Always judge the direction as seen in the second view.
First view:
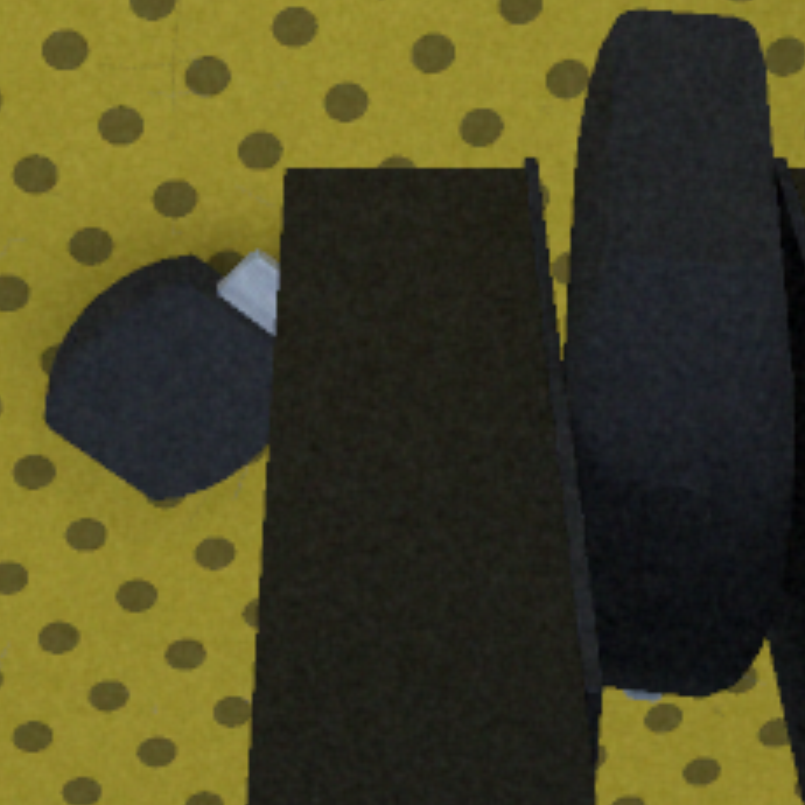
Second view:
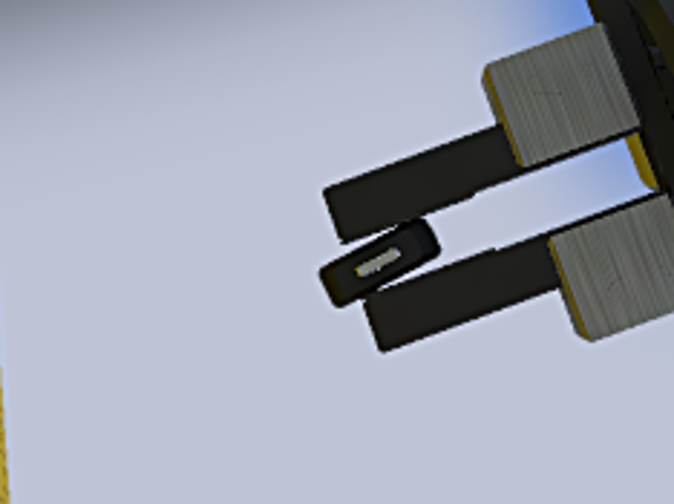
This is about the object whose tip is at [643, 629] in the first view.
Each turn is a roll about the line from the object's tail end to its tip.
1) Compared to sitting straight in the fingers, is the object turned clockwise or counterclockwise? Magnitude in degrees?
counterclockwise, 8°

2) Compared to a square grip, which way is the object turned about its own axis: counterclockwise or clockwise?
counterclockwise

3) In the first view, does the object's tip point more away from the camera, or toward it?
away
